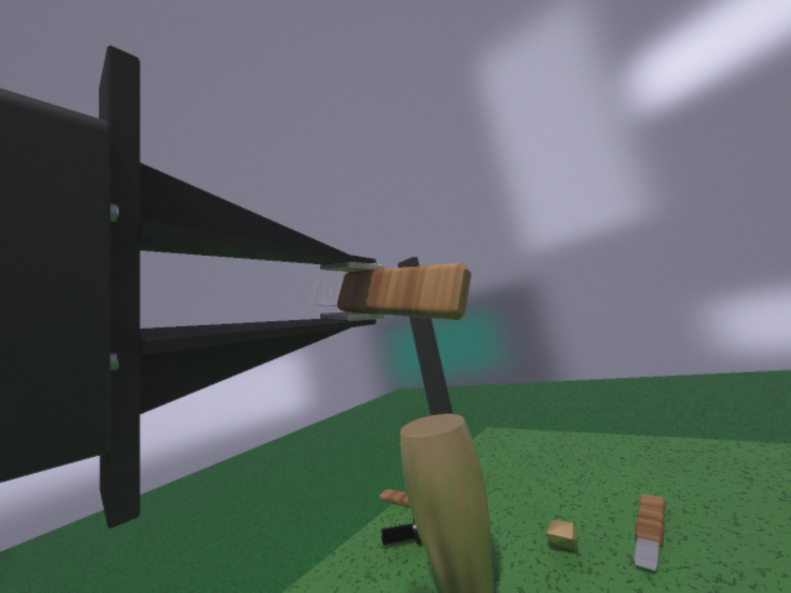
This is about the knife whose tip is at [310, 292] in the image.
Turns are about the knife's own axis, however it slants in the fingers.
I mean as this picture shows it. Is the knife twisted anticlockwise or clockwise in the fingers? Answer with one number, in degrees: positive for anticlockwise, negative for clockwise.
-16
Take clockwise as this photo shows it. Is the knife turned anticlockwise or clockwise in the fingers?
Clockwise
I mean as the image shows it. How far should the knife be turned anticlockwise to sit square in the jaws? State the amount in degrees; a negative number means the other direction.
16
